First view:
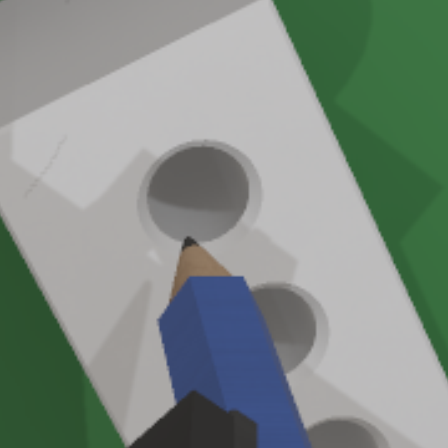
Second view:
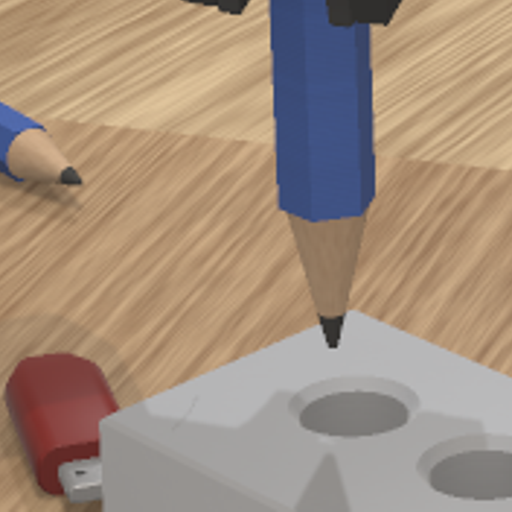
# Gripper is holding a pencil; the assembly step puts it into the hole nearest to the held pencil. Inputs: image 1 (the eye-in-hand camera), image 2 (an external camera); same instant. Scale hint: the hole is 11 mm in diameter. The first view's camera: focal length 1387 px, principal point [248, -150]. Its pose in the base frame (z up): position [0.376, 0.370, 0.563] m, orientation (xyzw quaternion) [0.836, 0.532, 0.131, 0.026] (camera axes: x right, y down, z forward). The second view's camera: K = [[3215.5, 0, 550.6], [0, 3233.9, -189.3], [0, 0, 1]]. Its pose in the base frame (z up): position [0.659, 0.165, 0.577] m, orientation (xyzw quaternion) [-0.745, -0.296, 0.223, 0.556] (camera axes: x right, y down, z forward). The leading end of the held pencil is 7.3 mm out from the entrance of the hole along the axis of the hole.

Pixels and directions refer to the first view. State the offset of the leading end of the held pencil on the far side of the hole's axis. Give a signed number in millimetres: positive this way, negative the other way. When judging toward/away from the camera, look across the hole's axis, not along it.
0

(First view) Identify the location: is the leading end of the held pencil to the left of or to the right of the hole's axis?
Left

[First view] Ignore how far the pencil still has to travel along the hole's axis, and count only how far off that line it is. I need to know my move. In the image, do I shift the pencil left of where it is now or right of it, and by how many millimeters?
Right of it, 3 mm

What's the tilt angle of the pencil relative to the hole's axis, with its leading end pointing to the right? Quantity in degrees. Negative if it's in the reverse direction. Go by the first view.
1

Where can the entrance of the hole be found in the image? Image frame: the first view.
[200, 199]

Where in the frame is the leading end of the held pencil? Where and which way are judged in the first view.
[188, 241]

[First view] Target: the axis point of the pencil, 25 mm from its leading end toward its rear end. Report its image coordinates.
[229, 379]

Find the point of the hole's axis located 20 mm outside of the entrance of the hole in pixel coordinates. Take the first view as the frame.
[234, 292]

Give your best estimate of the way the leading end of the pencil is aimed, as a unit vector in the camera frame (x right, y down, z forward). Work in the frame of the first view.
[-0.18, -0.19, 0.97]

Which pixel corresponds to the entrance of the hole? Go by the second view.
[354, 405]

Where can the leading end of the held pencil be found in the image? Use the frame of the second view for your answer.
[332, 346]

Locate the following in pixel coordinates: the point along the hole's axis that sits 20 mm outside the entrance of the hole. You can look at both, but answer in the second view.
[350, 221]

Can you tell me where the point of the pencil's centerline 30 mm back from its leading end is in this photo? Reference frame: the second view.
[321, 62]

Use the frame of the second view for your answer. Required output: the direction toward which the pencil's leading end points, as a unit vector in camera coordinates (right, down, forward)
[0.02, 0.96, 0.29]

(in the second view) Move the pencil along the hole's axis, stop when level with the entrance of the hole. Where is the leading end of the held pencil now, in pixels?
[334, 413]

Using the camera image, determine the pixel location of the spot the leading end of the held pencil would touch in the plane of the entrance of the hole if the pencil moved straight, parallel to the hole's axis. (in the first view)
[177, 209]
